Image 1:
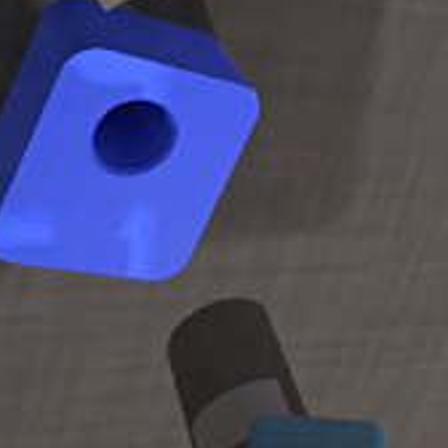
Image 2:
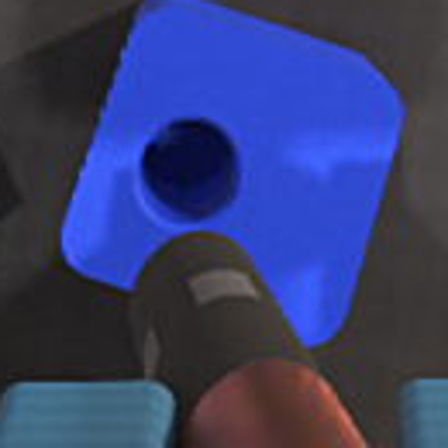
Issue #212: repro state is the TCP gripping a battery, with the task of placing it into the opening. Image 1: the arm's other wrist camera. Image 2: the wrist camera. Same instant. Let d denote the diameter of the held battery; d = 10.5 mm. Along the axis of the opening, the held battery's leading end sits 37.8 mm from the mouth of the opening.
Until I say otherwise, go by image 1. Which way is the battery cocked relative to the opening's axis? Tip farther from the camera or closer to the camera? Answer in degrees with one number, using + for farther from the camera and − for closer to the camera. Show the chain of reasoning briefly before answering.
Tip at (217, 333)
10 mm back along its center line: (247, 423)
If it were straight, that would be at (251, 411)
The difference has a component of 9.7 px farther from the camera
At about 7.46 px/mm, that's 9.7 / 7.46 = 1.3 mm
Its back end leans asin(1.3 / 10) = 7° that way, so its tip points closer to the camera
=> -7

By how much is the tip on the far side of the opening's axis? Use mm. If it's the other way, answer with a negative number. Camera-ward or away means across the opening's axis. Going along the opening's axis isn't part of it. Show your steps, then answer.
Image 1: tip at (217, 333), opening at (134, 137)
Image 2: tip at (194, 299), opening at (187, 173)
Let g be the gap along the axis, d the offset away from image 1's camera, and s the offset to the right in image 1
s ≈ 0.0 mm
In image 1 it looks 21.1 mm out along the axis: 0.56 g + 0.83 d = 21.1
In image 2 it looks 0.0 mm across the axis (right is positive): 0.95 d - 0.32 s = 0.0
Solving: g = 37.7 mm, d = 0.0 mm
=> 0.0
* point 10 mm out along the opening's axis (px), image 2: (189, 199)
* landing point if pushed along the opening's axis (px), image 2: (187, 172)
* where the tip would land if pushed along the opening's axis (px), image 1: (134, 137)
